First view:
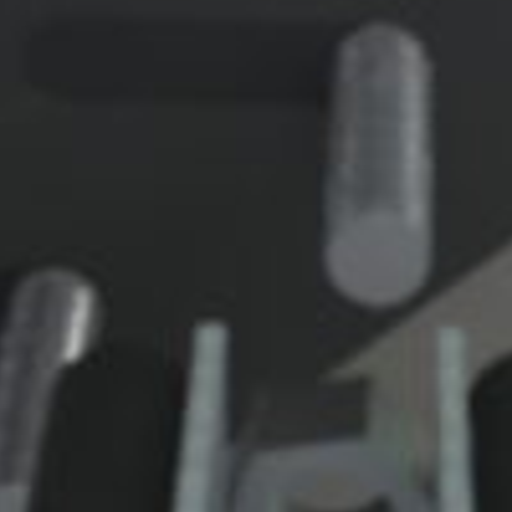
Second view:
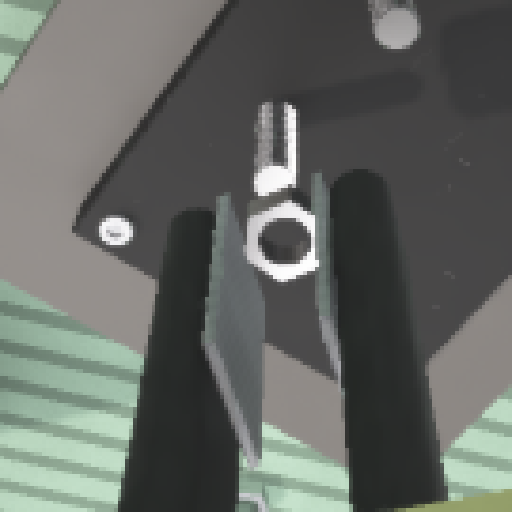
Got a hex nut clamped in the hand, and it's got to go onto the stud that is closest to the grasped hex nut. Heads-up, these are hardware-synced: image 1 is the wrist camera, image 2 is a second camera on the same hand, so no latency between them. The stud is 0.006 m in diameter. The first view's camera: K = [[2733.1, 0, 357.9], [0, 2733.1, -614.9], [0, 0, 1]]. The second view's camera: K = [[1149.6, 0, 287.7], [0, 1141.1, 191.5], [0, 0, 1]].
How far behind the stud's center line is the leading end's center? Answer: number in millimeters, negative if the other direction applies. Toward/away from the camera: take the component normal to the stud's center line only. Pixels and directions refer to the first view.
1.9

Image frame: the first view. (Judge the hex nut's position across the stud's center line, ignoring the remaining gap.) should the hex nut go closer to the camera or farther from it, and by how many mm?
closer to the camera, 1.9 mm
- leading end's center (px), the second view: (286, 223)
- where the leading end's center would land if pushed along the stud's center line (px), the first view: (339, 288)
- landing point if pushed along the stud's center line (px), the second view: (286, 168)
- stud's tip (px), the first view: (377, 260)

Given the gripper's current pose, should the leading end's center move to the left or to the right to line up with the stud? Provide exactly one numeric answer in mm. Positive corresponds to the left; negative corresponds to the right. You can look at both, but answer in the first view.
-2.1

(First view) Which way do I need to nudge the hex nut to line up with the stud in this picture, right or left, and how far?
Right, 2.1 mm
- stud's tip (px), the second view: (274, 183)
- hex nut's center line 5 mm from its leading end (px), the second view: (285, 241)
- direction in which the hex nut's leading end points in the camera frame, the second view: [0.01, -0.43, 0.90]
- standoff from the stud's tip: 15.2 mm
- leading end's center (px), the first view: (332, 457)
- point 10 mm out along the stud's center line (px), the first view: (376, 365)
